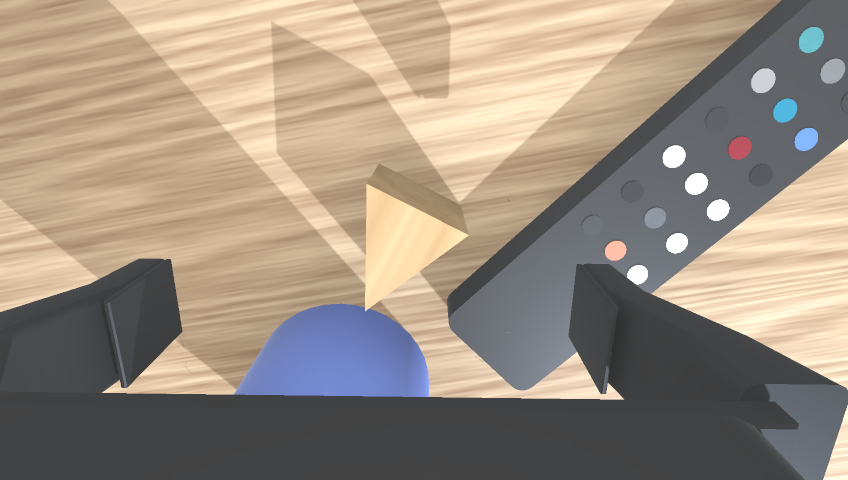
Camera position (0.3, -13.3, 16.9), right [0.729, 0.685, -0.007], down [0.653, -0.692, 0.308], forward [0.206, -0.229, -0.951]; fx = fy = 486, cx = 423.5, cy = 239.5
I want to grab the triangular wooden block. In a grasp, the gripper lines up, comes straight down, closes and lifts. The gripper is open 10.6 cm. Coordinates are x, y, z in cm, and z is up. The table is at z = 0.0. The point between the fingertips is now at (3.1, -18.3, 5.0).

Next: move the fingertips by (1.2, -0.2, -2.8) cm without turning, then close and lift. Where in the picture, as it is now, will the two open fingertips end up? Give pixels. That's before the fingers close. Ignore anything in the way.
(246, 287) and (569, 291)

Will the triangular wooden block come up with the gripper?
Yes.

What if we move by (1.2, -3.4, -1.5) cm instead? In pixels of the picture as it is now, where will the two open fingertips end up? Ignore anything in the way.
(169, 372) and (502, 376)

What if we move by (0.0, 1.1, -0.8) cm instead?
(213, 258) and (593, 262)

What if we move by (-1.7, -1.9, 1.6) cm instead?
(39, 331) and (482, 337)

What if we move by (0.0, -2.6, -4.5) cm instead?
(197, 291) and (484, 295)

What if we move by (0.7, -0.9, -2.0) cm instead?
(209, 304) and (546, 308)

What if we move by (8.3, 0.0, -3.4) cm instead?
(408, 398) and (695, 401)
